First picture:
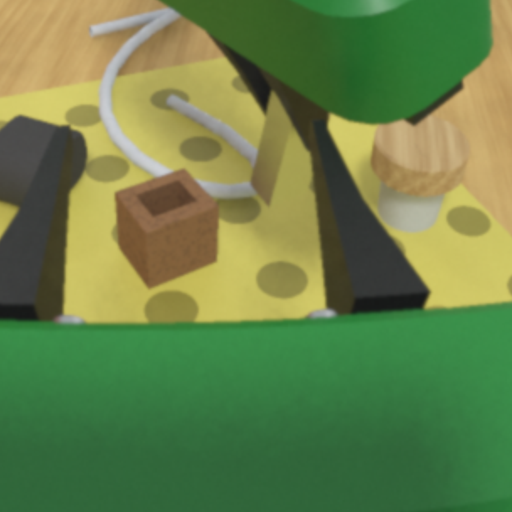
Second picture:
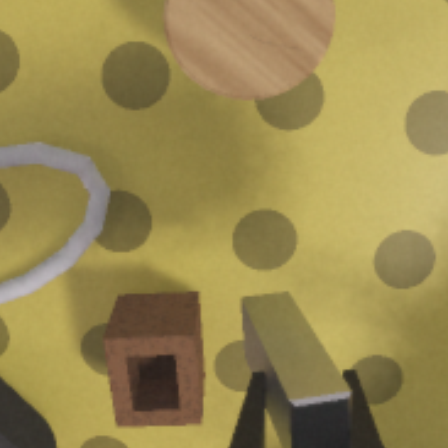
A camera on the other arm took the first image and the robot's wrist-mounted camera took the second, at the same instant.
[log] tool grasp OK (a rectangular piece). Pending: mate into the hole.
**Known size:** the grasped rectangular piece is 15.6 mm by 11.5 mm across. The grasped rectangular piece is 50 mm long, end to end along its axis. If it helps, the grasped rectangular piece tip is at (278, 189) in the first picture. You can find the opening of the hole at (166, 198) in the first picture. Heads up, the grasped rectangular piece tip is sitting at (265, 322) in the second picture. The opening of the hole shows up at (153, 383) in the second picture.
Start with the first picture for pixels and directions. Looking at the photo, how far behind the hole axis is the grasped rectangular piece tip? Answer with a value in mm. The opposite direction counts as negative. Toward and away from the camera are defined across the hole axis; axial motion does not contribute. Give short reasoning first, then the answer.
The first picture: tip at (278, 189), hole at (166, 198)
The second picture: tip at (265, 322), hole at (153, 383)
Let g be the gap along the axis, d the offset away from the first picture's camera, and s the offset to the right in the first picture
s ≈ 38.3 mm
In the first picture it looks 1.7 mm out along the axis: 0.76 g + 0.65 d - 0.06 s = 1.7
In the second picture it looks 23.7 mm across the axis (right is positive): -0.95 d + 0.31 s = 23.7
Solving: g = 15.9 mm, d = -12.4 mm
Answer: -12.4

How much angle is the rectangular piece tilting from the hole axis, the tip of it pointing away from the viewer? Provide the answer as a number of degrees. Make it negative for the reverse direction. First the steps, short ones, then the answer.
Tip at (278, 189)
20 mm back along its center line: (289, 147)
If it were straight, that would be at (282, 141)
The difference has a component of 4.9 px toward the viewer
At about 1.89 px/mm, that's 4.9 / 1.89 = 2.6 mm
Its rear end leans asin(2.6 / 20) = 7° that way, so its tip points away from the viewer
Answer: 7

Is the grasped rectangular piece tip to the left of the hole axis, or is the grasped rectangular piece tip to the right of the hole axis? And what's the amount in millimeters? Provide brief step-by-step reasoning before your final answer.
Tip at (278, 189), hole at (166, 198)
Gap along the axis ≈ 15.7 mm
Pushed straight in, it lands at (274, 224)
Its miss has a component of 109.7 px to the right
Scale that way ≈ 2.86 px/mm
Offset = 109.7 / 2.86 = 38.4 mm
Answer: 38.4 mm right

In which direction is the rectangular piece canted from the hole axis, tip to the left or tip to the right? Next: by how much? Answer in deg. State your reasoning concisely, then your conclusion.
Tip at (278, 189)
20 mm back along its center line: (289, 147)
If it were straight, that would be at (282, 141)
The difference has a component of 7.3 px to the right
At about 3.15 px/mm, that's 7.3 / 3.15 = 2.3 mm
Its rear end leans asin(2.3 / 20) = 7° that way, so its tip points to the left
Answer: 7 degrees left

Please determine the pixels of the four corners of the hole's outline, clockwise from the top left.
(135, 195), (178, 179), (197, 200), (153, 217)

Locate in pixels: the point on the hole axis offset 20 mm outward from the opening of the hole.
(165, 153)

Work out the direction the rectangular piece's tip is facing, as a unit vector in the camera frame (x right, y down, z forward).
[-0.12, 0.78, 0.61]

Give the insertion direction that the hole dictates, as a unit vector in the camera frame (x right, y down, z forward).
[-0.01, 0.86, 0.51]

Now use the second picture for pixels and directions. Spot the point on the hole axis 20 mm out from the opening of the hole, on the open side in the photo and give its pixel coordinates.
(146, 424)

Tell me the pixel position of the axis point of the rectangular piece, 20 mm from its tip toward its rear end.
(284, 360)

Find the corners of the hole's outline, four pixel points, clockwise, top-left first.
(125, 356), (175, 354), (180, 409), (133, 411)

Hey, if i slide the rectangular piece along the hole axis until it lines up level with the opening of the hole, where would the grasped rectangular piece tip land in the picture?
(263, 295)

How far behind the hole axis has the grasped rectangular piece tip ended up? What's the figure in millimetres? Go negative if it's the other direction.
-29.2

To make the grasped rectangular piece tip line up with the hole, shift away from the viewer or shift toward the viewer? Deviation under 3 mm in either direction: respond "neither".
away
